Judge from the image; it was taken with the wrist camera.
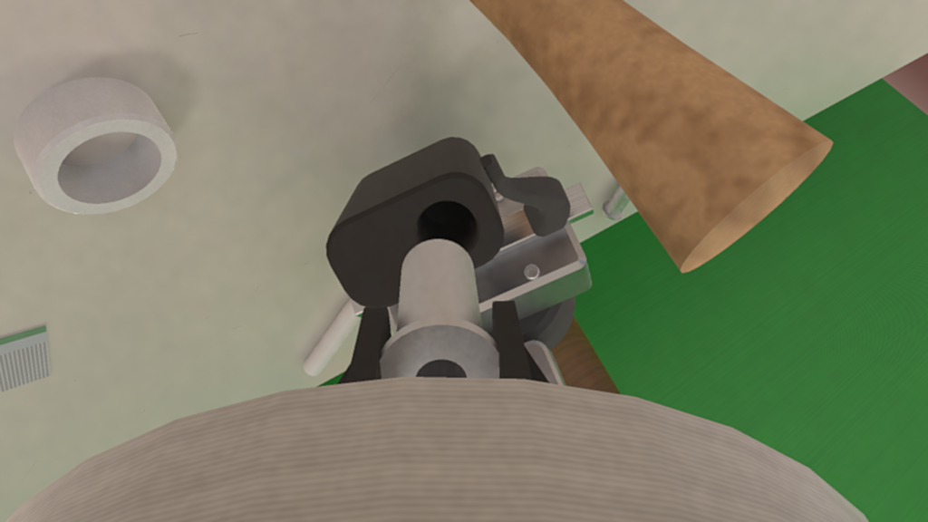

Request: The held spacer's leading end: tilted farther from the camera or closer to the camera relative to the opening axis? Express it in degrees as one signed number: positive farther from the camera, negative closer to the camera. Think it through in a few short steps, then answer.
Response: Leading end at (437, 272)
30 mm back along its center line: (440, 370)
If it were straight, that would be at (434, 352)
The difference has a component of 18.6 px farther from the camera
At about 6.71 px/mm, that's 18.6 / 6.71 = 2.8 mm
Its back end leans asin(2.8 / 30) = 5° that way, so its leading end points closer to the camera
=> -5
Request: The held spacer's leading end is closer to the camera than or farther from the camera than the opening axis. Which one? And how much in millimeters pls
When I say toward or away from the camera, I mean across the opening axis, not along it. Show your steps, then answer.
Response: Leading end at (437, 272), opening at (446, 230)
Gap along the axis ≈ 24.8 mm
Pushed straight in, it lands at (439, 231)
Its miss has a component of 0.5 px farther from the camera
Scale that way ≈ 4.57 px/mm
Offset = 0.5 / 4.57 = 0.1 mm
=> 0.1 mm farther
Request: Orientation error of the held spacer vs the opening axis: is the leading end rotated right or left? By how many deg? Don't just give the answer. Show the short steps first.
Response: Leading end at (437, 272)
30 mm back along its center line: (440, 370)
If it were straight, that would be at (434, 352)
The difference has a component of 6.9 px right
At about 7.52 px/mm, that's 6.9 / 7.52 = 0.9 mm
Its back end leans asin(0.9 / 30) = 2° that way, so its leading end points left
=> 2° left
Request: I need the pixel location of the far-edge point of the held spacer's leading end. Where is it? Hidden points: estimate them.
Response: (437, 304)
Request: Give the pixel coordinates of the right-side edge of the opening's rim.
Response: (477, 231)
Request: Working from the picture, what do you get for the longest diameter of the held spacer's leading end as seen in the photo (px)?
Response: 72
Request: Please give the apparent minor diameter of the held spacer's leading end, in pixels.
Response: 64
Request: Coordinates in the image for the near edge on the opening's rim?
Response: (447, 201)
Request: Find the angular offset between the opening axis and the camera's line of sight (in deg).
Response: 17
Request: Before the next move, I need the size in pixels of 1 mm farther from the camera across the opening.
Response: 4.6
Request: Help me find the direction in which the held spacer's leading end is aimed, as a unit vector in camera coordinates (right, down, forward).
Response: [-0.05, -0.42, 0.91]
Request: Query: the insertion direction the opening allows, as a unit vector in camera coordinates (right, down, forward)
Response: [-0.02, -0.33, 0.94]
